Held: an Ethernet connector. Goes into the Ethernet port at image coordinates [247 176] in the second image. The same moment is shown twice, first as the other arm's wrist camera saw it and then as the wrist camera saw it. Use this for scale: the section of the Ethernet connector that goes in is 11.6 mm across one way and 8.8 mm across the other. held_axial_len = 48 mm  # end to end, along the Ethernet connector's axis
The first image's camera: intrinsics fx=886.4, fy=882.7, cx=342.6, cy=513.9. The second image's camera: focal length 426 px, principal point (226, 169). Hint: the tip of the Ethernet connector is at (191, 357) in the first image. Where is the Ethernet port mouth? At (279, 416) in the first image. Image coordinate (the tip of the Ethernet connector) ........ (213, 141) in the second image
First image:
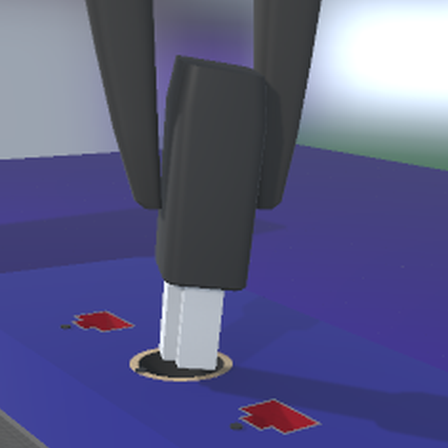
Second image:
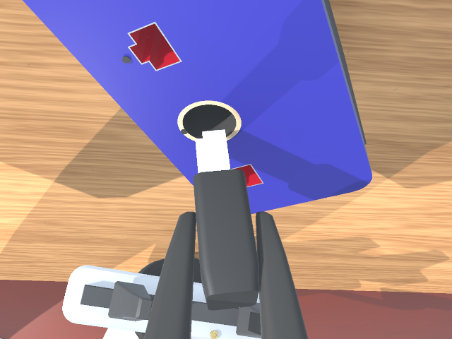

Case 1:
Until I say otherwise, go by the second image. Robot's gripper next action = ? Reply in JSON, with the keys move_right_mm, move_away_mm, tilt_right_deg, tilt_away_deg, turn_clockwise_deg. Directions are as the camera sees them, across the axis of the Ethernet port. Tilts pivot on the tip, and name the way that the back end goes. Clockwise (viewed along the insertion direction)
{"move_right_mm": 10.5, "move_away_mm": 22.5, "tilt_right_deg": -6, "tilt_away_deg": -3, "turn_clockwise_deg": -24}
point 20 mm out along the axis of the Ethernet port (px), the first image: (282, 295)
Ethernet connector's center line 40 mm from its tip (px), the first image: (214, 118)
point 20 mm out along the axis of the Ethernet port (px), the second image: (249, 227)
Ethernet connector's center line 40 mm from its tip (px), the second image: (228, 270)
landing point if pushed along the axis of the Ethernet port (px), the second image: (214, 134)
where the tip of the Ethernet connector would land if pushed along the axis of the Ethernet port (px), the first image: (192, 372)
